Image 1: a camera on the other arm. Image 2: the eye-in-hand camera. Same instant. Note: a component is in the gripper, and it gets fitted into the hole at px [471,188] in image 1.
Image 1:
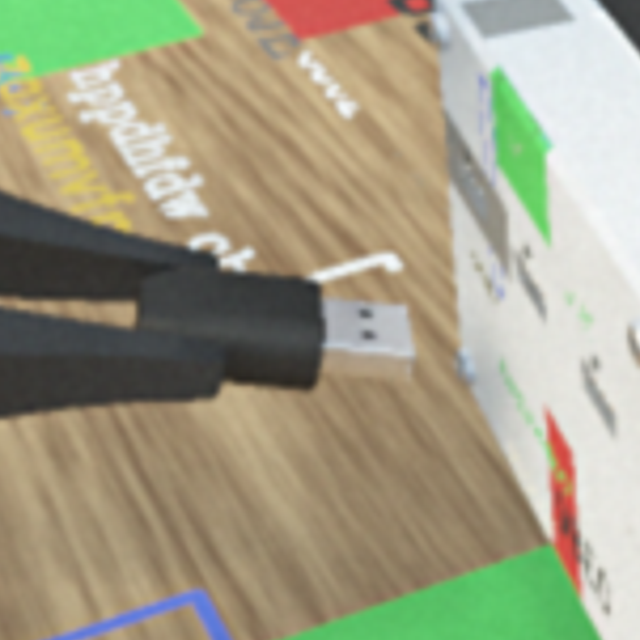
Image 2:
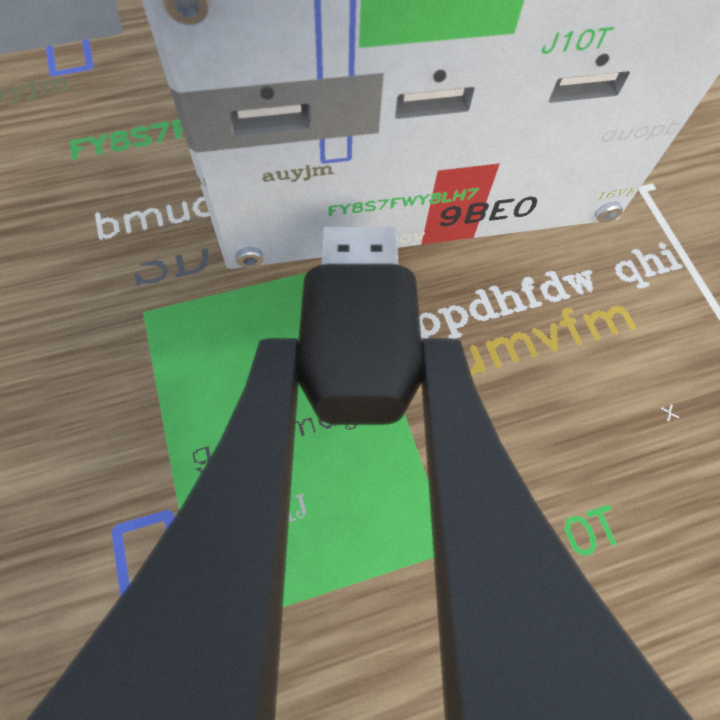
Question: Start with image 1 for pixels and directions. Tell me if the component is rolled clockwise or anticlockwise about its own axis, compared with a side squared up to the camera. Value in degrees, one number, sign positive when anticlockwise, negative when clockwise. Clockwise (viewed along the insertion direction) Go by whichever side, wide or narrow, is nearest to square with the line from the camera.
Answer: -31.1
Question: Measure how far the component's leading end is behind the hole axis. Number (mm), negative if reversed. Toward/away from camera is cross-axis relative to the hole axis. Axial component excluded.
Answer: -2.3
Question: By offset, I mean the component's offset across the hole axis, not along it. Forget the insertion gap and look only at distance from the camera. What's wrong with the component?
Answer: Too close to the camera.
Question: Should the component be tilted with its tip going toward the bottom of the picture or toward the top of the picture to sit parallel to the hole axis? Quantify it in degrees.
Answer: Up, 18.3°
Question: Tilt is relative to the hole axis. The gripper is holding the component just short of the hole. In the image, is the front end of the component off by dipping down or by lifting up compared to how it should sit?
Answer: down
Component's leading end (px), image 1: [407, 343]
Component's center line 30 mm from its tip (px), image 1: [179, 320]
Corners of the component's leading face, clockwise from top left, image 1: [406, 305], [414, 353], [408, 383], [399, 334]
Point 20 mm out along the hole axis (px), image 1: [328, 219]
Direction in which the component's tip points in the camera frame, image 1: [0.96, 0.14, 0.23]
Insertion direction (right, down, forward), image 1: [0.94, -0.18, 0.28]
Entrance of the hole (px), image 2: [270, 120]
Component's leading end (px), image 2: [359, 236]
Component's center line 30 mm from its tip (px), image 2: [359, 378]
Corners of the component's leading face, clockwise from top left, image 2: [323, 225], [396, 225], [394, 247], [325, 247]
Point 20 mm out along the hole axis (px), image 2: [287, 225]
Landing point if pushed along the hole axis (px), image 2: [346, 174]
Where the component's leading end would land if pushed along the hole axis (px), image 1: [504, 321]
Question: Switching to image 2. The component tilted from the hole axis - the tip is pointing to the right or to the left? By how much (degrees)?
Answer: Right, 8.7°
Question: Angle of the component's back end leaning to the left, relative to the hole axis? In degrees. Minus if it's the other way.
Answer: 8.7
